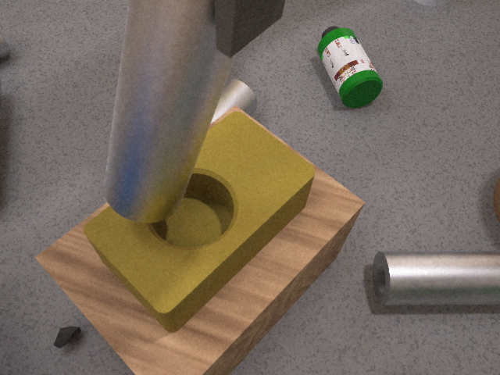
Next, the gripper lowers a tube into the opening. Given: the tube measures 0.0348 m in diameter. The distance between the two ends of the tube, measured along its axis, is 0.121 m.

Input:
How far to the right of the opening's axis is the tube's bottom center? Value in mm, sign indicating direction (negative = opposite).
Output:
-19
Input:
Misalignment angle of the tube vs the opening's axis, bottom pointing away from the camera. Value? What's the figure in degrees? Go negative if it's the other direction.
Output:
-1
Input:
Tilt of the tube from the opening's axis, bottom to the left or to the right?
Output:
Left
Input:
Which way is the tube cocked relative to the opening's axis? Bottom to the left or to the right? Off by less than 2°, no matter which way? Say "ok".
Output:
Left
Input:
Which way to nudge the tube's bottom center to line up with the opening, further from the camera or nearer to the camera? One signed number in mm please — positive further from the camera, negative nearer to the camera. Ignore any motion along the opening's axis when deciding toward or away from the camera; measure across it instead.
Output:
-7
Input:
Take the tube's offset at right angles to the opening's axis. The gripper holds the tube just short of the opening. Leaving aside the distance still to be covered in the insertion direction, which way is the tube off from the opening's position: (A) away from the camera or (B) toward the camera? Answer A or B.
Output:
A
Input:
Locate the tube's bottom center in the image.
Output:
[144, 190]
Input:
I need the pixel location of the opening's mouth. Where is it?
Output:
[191, 206]
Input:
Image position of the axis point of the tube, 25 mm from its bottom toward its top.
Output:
[153, 154]
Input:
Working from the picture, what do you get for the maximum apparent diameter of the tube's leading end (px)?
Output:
79
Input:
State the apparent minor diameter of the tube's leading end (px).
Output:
62
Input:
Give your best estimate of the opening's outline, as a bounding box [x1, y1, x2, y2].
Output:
[148, 171, 233, 245]
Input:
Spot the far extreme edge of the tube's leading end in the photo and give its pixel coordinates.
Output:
[137, 160]
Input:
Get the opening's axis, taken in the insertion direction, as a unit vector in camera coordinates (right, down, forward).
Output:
[-0.03, 0.52, 0.85]
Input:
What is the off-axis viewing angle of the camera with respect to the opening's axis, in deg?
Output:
30
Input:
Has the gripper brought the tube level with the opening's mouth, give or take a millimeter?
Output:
No
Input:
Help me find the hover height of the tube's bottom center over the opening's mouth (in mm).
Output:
12
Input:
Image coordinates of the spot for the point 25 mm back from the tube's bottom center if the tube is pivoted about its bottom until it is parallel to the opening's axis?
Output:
[134, 157]
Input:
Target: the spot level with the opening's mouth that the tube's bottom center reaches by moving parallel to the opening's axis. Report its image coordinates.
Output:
[148, 203]
